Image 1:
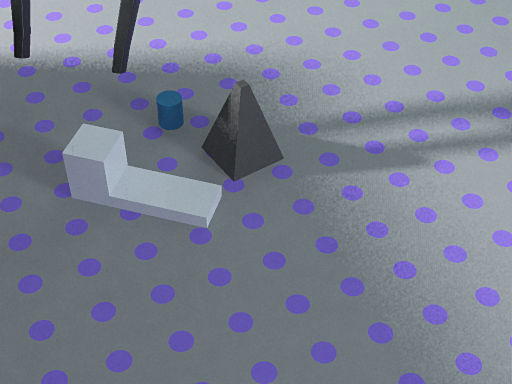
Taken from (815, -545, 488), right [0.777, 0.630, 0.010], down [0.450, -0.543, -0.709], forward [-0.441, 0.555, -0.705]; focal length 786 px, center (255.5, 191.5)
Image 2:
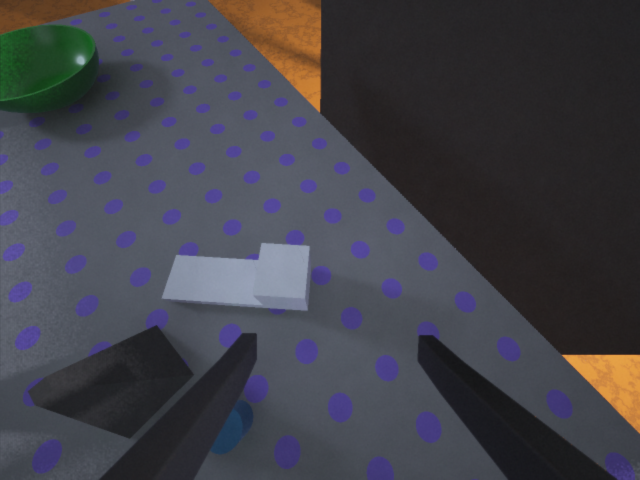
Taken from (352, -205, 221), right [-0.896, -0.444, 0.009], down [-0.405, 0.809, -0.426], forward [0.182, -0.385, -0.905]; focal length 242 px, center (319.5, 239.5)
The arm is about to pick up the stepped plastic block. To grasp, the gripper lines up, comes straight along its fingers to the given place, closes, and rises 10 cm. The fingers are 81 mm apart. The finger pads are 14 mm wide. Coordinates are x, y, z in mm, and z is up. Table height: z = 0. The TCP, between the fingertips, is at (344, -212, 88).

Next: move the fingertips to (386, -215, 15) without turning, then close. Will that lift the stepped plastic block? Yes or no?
No

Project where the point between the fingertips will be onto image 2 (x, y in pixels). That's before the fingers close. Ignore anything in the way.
(285, 321)

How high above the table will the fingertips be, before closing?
15 mm

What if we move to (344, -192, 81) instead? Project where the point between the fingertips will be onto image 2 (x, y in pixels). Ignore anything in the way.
(319, 387)

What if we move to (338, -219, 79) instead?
(351, 340)
